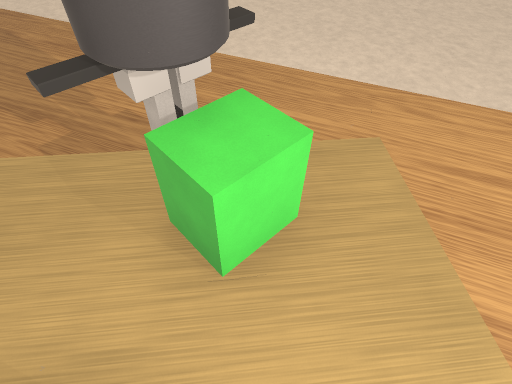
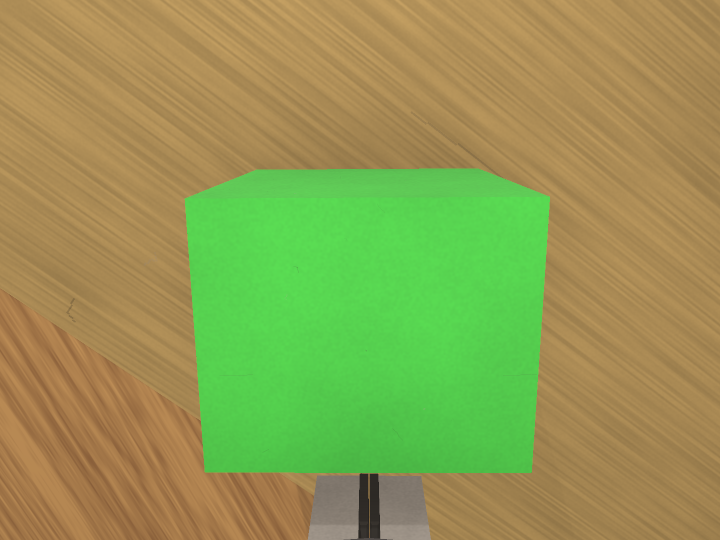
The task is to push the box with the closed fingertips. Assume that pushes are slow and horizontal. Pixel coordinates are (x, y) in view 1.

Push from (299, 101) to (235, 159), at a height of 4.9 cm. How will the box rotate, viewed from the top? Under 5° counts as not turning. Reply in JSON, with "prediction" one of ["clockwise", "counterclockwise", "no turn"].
{"prediction": "no turn"}
